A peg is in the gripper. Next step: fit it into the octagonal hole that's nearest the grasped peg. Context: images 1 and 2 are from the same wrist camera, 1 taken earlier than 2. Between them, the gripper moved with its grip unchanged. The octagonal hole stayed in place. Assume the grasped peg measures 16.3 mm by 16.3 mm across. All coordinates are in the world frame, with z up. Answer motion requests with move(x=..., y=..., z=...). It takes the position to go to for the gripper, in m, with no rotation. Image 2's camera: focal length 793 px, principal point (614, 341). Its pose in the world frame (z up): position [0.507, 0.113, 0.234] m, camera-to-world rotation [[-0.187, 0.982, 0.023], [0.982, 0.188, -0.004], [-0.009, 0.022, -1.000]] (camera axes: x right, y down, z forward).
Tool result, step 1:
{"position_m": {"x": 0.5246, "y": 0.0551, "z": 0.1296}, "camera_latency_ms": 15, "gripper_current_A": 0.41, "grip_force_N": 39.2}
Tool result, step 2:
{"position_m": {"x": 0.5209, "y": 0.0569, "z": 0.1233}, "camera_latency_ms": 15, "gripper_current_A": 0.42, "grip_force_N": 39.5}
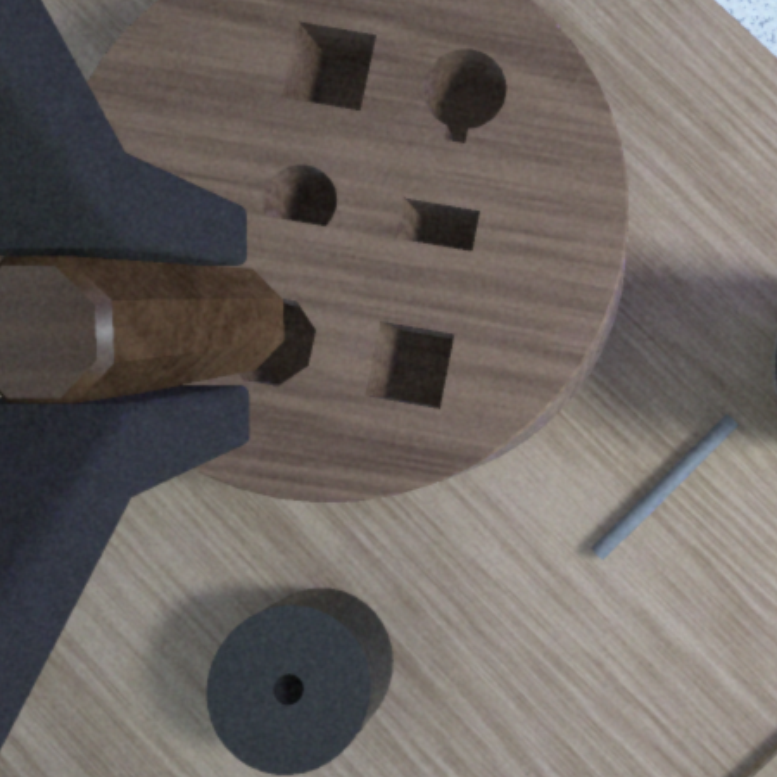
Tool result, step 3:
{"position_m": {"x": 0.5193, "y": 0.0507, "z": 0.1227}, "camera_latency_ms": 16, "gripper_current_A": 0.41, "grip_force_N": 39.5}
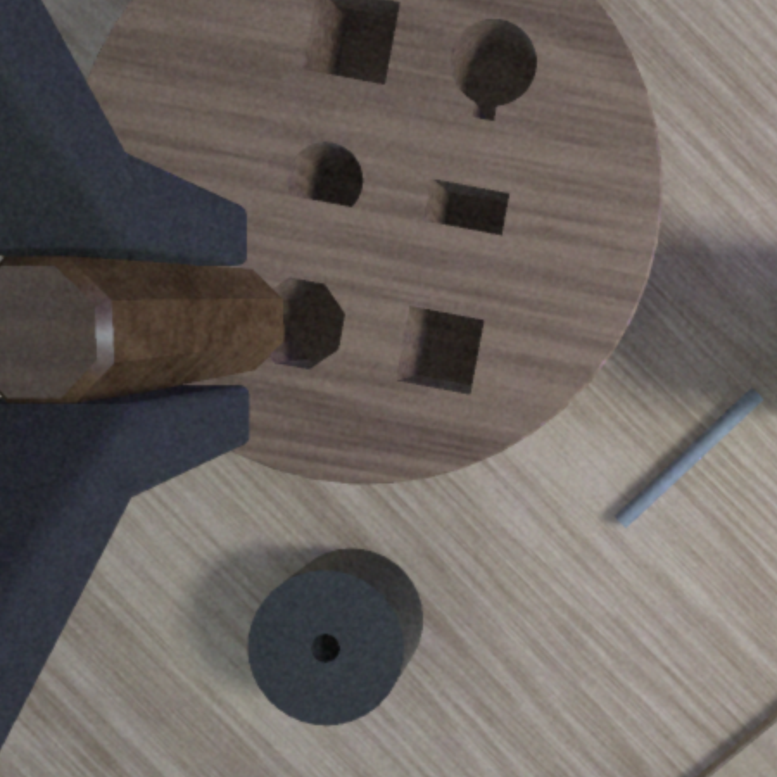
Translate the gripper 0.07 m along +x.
move(x=0.5893, y=0.0507, z=0.1227)
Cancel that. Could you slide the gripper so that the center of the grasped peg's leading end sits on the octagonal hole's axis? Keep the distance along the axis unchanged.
move(x=0.5206, y=0.0471, z=0.1227)
